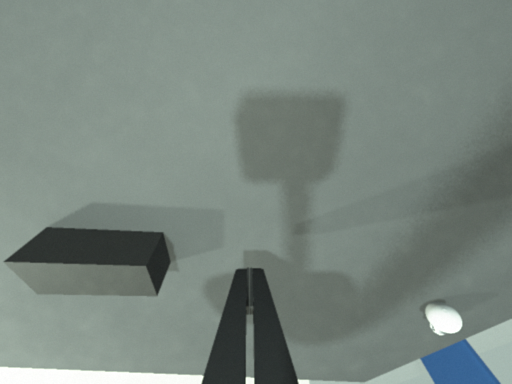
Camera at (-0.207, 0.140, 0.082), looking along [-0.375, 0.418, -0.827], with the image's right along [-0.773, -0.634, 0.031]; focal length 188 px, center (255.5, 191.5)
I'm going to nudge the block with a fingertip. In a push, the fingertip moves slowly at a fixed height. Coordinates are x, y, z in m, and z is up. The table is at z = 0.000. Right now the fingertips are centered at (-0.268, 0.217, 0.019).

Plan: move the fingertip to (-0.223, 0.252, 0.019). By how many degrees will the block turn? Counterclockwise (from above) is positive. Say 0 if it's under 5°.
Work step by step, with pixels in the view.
The push goes from (249, 271) to (147, 273).
In the view, it goes mostly left.
The center of mass is at (102, 262). Projected to the push's height, it's at (94, 273).
The push's line passes through the center of mass.
Pushing left, through the center of mass, slides it with almost no turn.
Answer: 0

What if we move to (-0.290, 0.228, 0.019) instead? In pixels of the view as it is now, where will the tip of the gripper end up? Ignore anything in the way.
(265, 291)
